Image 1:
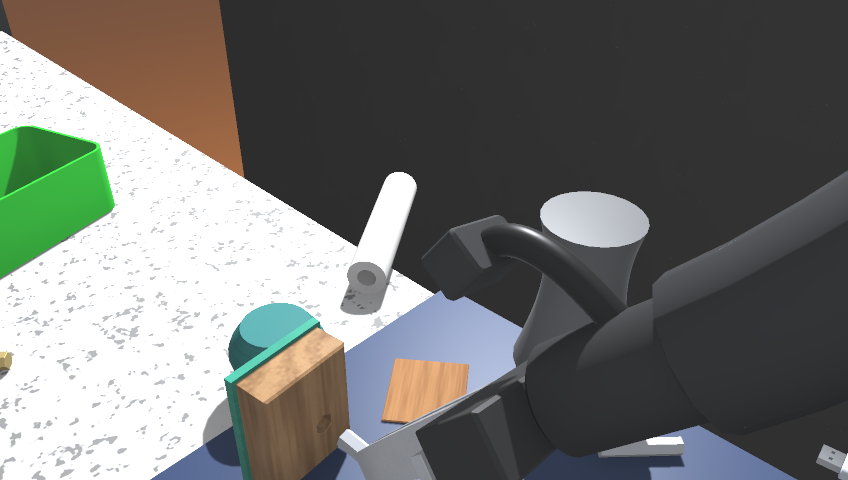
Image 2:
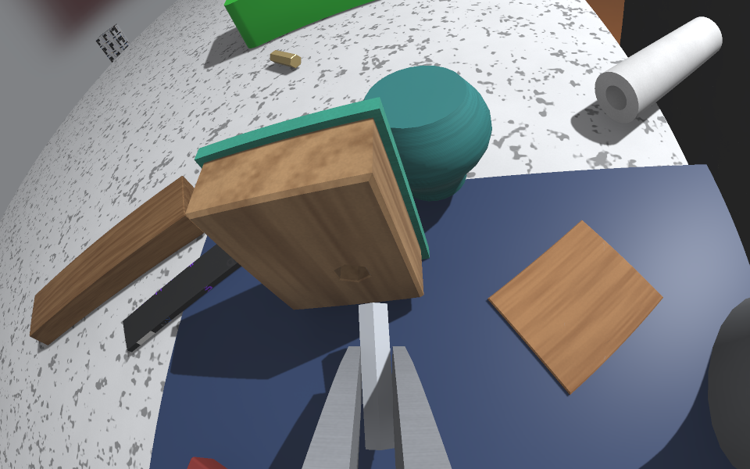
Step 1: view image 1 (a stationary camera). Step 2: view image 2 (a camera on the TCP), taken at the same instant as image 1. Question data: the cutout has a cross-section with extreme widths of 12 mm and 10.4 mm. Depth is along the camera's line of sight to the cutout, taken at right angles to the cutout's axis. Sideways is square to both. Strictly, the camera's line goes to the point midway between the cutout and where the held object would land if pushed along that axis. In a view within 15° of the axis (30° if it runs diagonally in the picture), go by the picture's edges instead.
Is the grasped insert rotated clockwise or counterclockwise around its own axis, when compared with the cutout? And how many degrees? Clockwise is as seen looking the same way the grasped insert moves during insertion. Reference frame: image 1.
clockwise, 16°

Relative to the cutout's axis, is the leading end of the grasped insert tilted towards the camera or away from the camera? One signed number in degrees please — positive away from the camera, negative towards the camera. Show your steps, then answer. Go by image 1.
If it were straight, the grasped insert would be seen about 60° from end-on
It's seen about 70° from end-on
Its back end leans 70 - 60 = 10° away from the camera, so its leading end points towards the camera
Final answer: -10

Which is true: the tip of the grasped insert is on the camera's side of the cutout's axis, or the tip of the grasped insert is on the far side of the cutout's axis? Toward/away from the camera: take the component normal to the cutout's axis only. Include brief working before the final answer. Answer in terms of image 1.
Image 1: leading end at (343, 437), cutout at (324, 424)
Image 2: leading end at (372, 306), cutout at (352, 273)
Let g be the gap along the axis, d the offset away from image 1's camera, and s the offset downward in image 1
s ≈ 0.3 mm
In image 1 it looks 12.0 mm out along the axis: 0.86 g + 0.52 d = 12.0
In image 2 it looks 7.2 mm across the axis (right is positive): 0.79 d - 0.61 s = 7.2
Solving: g = 8.3 mm, d = 9.3 mm
Final answer: far side

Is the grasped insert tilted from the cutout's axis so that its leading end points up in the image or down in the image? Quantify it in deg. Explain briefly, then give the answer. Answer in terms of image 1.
Leading end at (343, 437)
10 mm back along its center line: (357, 448)
If it were straight, that would be at (357, 446)
The difference has a component of 1.9 px down in the image
At about 2.01 px/mm, that's 1.9 / 2.01 = 0.9 mm
Its back end leans asin(0.9 / 10) = 5° that way, so its leading end points up in the image
Final answer: up, 5°

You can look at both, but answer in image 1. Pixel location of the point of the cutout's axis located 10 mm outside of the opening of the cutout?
(338, 433)

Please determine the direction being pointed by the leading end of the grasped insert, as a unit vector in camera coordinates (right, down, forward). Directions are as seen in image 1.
[-0.77, -0.49, 0.40]

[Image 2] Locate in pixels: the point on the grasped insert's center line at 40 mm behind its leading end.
(379, 429)

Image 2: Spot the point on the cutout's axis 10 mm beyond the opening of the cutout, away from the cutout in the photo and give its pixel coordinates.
(350, 302)

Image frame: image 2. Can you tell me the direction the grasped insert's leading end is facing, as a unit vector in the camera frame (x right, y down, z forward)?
[-0.05, -0.92, 0.38]

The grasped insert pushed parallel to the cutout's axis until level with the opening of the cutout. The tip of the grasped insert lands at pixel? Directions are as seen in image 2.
(373, 282)

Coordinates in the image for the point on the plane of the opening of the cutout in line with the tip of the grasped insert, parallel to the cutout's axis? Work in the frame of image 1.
(331, 429)

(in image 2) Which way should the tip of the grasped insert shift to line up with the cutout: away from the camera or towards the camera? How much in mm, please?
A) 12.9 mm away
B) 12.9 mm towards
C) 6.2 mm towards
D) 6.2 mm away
C

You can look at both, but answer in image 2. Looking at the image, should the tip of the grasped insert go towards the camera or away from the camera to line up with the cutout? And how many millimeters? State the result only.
towards, 6.2 mm
